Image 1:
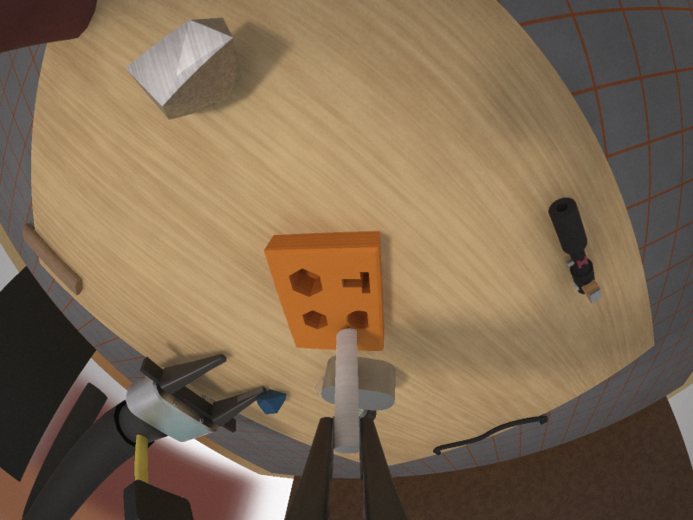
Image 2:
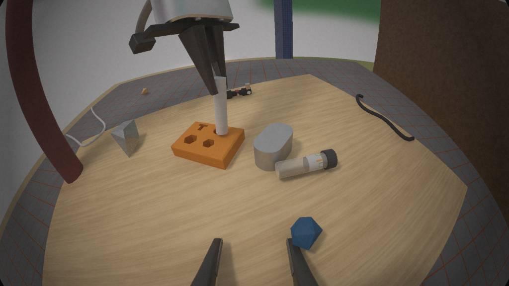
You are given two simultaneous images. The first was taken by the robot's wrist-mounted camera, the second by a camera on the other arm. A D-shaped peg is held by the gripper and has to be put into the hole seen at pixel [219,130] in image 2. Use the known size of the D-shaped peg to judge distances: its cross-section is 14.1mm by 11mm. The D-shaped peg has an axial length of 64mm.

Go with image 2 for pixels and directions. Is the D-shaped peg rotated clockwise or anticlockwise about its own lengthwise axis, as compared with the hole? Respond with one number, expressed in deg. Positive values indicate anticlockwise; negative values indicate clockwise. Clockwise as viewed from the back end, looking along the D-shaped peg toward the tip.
-7

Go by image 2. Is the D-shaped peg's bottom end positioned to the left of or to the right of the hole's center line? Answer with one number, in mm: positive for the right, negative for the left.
3

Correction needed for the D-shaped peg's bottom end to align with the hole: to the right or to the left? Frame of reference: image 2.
Left

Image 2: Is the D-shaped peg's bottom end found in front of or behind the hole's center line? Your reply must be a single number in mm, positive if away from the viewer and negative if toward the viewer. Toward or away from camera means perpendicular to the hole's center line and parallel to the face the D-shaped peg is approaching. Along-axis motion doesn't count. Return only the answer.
-10

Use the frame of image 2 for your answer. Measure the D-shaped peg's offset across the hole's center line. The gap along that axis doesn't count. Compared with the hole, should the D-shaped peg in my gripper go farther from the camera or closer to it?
It should go farther from the camera.

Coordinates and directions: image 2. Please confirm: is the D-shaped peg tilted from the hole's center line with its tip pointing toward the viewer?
Yes

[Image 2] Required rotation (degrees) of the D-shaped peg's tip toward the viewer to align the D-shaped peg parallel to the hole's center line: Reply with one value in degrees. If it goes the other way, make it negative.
-3
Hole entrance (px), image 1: (360, 321)
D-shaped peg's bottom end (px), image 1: (349, 336)
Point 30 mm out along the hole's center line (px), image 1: (354, 366)
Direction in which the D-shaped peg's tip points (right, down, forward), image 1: [0.00, -0.61, 0.79]
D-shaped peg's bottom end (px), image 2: (222, 131)
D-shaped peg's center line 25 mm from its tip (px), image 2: (220, 112)
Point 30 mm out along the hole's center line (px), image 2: (214, 108)
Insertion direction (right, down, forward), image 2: [0.06, 0.76, 0.64]
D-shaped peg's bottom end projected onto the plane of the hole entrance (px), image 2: (222, 134)
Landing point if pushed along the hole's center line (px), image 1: (350, 331)
